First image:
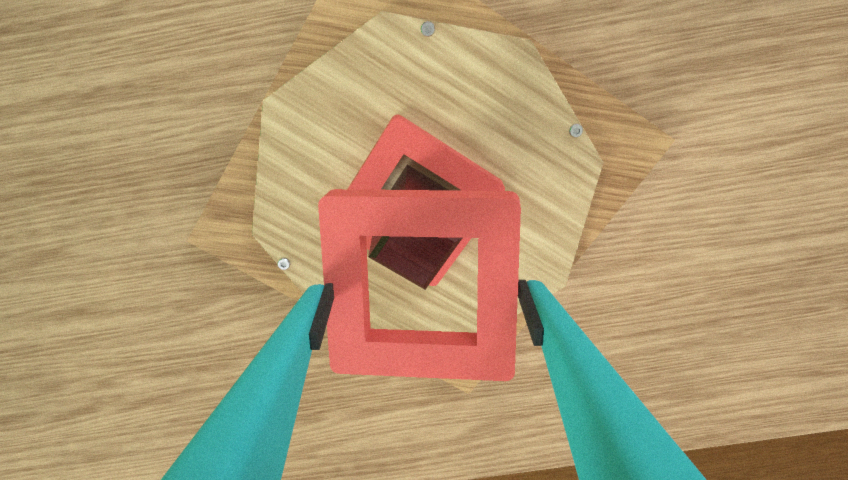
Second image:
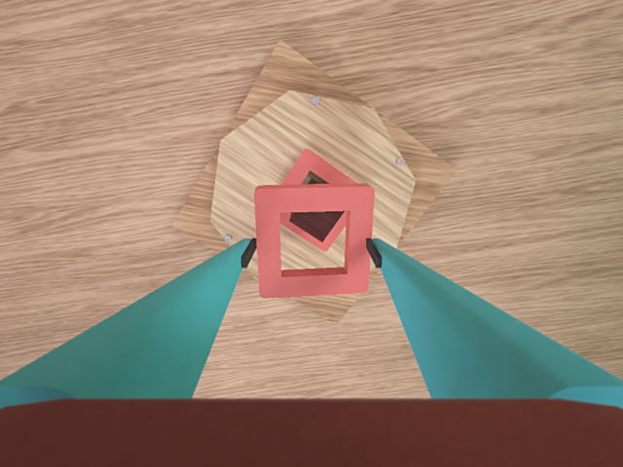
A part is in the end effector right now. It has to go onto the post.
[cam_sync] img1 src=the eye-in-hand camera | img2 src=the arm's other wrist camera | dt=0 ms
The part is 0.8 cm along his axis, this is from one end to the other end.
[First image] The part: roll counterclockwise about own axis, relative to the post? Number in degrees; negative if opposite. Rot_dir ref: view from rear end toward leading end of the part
+34
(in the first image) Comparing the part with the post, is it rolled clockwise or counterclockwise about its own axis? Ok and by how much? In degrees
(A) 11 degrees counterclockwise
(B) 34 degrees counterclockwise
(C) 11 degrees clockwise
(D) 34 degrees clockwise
B
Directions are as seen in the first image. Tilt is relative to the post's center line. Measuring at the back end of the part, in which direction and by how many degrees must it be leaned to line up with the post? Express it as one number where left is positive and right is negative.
-7°
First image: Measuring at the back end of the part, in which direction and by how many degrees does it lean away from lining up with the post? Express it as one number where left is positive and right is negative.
+7°
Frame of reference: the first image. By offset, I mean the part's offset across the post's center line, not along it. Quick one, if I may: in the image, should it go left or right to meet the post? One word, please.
left
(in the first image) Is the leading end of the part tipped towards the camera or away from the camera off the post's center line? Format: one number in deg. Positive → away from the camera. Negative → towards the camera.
+4
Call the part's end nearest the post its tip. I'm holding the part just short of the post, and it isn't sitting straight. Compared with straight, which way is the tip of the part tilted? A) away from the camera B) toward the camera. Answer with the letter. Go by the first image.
A
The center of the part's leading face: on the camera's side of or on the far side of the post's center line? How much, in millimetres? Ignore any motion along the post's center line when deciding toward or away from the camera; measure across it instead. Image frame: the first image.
3.7 mm to the camera's side
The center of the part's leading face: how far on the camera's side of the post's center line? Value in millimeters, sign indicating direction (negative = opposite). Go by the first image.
+3.7
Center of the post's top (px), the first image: (415, 250)
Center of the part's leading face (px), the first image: (422, 280)
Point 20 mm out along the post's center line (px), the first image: (414, 276)
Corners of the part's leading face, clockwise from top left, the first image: (325, 188), (520, 191), (513, 366), (337, 359)
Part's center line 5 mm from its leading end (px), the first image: (420, 287)
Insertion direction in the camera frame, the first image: [-0.01, -0.38, 0.93]
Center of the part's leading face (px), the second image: (313, 238)
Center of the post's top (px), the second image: (317, 216)
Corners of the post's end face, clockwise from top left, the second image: (312, 193), (340, 212), (321, 239), (293, 221)
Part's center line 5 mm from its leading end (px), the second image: (314, 242)
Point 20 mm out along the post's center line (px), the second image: (317, 225)
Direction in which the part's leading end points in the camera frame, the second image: [-0.12, -0.33, 0.94]
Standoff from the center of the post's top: 30.1 mm
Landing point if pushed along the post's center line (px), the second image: (312, 223)
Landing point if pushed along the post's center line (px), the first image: (422, 239)
